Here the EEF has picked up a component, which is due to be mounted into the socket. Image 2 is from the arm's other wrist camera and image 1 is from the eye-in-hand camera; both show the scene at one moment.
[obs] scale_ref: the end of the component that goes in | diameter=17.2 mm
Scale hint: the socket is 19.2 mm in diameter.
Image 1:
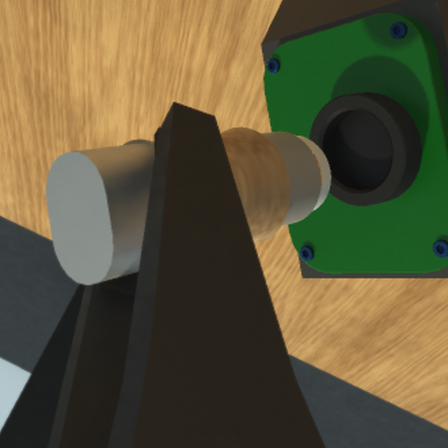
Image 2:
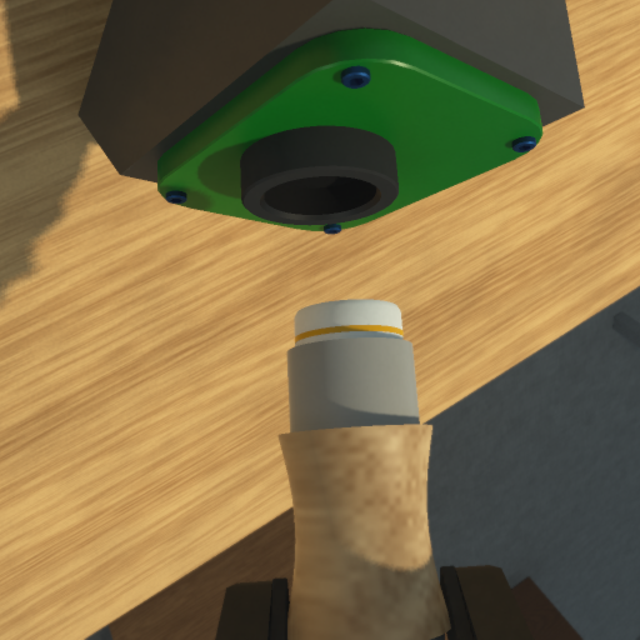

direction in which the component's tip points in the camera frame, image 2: [-0.06, -0.96, 0.28]
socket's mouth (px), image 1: [353, 150]
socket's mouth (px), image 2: [320, 200]
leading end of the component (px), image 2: [347, 311]
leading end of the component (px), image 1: [299, 173]
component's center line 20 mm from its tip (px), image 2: [355, 438]
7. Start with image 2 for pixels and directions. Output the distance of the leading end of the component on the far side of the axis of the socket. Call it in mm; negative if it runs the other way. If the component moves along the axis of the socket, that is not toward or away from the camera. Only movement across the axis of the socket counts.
-2
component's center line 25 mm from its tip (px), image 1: [223, 188]
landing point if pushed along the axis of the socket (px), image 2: [338, 195]
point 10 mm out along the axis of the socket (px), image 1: [328, 154]
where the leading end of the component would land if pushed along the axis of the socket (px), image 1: [351, 164]
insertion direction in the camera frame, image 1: [0.76, -0.05, 0.65]
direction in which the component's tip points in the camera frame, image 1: [0.75, -0.05, 0.66]
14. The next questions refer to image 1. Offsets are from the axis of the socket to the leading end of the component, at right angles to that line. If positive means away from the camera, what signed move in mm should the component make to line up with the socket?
-1 mm
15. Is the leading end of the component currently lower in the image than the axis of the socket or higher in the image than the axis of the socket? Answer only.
lower
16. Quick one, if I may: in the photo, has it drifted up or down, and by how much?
Down, 3 mm
